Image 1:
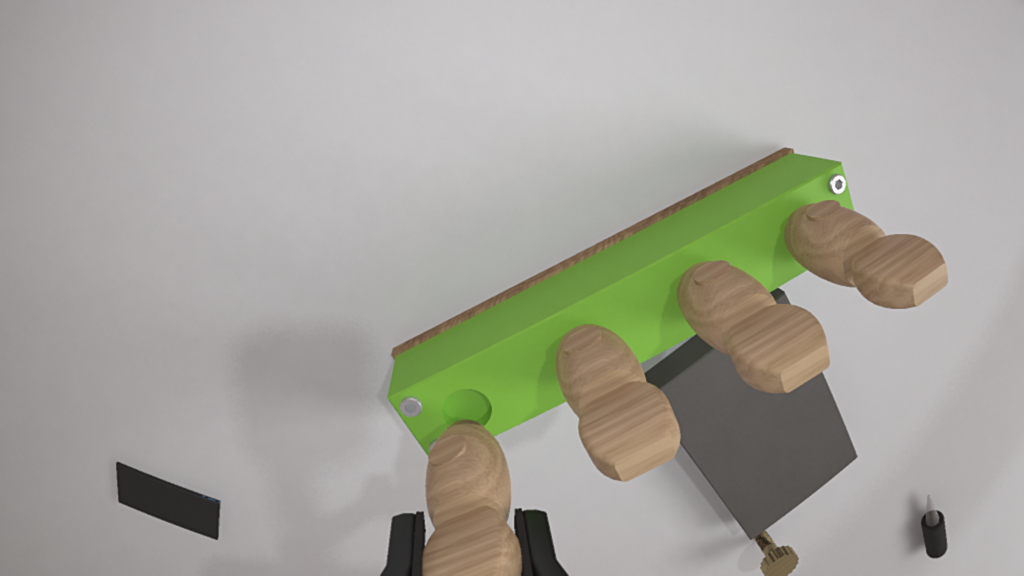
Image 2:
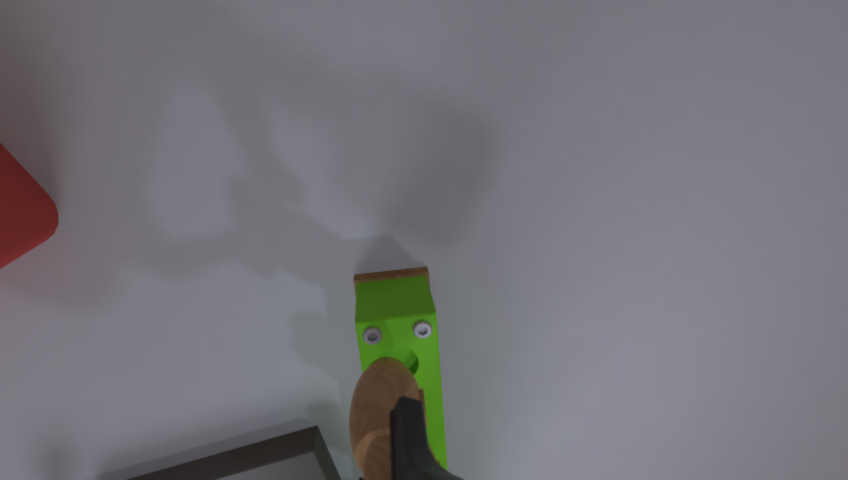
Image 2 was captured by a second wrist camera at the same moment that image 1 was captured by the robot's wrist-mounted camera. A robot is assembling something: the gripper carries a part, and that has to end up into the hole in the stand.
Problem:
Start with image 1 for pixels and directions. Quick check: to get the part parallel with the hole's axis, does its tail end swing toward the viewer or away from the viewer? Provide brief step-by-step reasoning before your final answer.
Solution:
If it were straight, the part would be seen about 33° from end-on
It's seen about 34° from end-on
Its tail end leans 34 - 33 = 1° away from the viewer, so its tip points toward the viewer
Answer: Toward
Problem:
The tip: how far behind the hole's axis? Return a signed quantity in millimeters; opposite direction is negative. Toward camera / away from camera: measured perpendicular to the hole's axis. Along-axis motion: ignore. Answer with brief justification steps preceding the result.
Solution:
Image 1: tip at [466, 437], hole at [466, 410]
Image 2: tip at [386, 372], hole at [397, 364]
Let g be the gap along the axis, d the offset away from image 1's camera, and s the offset to the right in image 1
s ≈ -0.6 mm
In image 1 it looks 8.0 mm out along the axis: 0.5 g + 0.86 d = 8.0
In image 2 it looks 2.2 mm out along the axis: 0.58 g - 0.35 d + 0.74 s = 2.2
Solving: g = 7.5 mm, d = 4.9 mm
Answer: 4.9
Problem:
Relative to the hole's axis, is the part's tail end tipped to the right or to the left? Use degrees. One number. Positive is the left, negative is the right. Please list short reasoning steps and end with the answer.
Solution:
Tip at [466, 437]
50 mm back along its center line: [471, 557]
If it were straight, that would be at [473, 553]
The difference has a component of 2.9 px to the left
At about 4.4 px/mm, that's 2.9 / 4.4 = 0.7 mm
Its tail end leans asin(0.7 / 50) = 1° that way, so its tip points to the right
Answer: 1
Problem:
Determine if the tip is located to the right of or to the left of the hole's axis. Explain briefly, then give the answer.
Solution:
Tip at [466, 437], hole at [466, 410]
Gap along the axis ≈ 7.6 mm
Pushed straight in, it lands at [465, 424]
Its miss has a component of 2.0 px to the left
Scale that way ≈ 3.21 px/mm
Offset = 2.0 / 3.21 = 0.6 mm
Answer: Left
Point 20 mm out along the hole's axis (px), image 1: [469, 446]
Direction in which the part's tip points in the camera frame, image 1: [-0.09, -0.33, 0.94]
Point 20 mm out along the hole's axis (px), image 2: [401, 401]
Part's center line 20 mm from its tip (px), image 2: [387, 411]
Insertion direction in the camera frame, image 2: [-0.11, -0.35, 0.93]
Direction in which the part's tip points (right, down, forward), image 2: [-0.09, -0.33, 0.94]
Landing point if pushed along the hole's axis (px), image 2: [385, 359]
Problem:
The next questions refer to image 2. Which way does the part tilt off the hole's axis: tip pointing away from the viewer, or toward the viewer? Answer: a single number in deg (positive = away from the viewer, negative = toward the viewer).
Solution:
1
